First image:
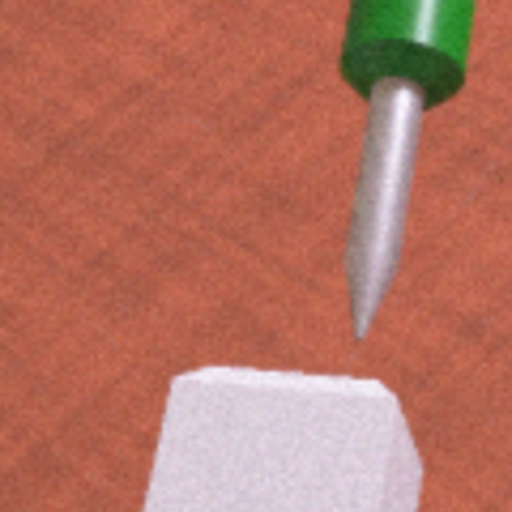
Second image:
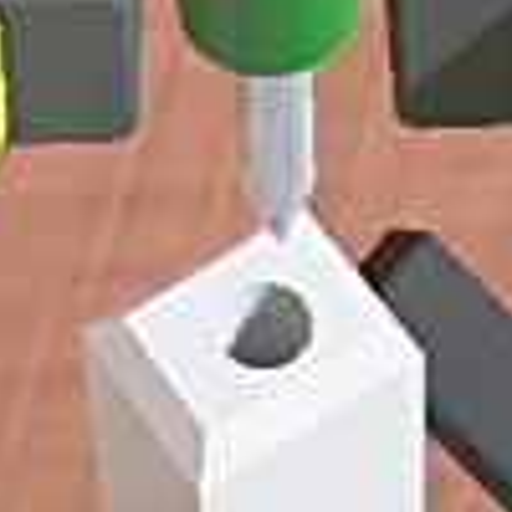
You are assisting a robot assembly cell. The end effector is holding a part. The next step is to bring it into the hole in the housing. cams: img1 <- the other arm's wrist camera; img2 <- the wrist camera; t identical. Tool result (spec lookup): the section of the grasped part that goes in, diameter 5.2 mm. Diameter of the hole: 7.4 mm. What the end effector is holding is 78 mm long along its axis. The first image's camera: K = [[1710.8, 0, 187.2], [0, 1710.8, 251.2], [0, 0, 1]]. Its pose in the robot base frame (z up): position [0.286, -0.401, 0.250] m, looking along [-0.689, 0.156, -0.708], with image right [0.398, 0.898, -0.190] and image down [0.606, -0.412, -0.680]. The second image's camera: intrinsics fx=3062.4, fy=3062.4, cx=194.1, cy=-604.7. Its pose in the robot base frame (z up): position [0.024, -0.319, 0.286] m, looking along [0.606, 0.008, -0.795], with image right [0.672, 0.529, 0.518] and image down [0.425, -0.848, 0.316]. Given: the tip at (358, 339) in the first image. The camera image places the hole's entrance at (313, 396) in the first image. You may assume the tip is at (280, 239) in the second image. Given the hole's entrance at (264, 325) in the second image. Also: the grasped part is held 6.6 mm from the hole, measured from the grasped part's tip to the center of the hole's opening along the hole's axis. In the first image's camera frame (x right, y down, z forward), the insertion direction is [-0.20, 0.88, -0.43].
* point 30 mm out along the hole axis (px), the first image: (365, 110)
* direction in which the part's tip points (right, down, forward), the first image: [-0.19, 0.89, -0.42]
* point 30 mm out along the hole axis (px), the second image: (250, 78)
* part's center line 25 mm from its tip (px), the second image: (269, 32)
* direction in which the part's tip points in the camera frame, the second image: [0.05, 0.74, 0.67]
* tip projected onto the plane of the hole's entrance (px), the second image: (283, 290)
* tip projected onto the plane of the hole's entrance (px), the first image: (347, 406)
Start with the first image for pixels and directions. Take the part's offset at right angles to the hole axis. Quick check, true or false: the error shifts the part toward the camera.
False
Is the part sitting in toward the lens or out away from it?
out
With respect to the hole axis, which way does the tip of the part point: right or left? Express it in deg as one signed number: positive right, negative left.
1
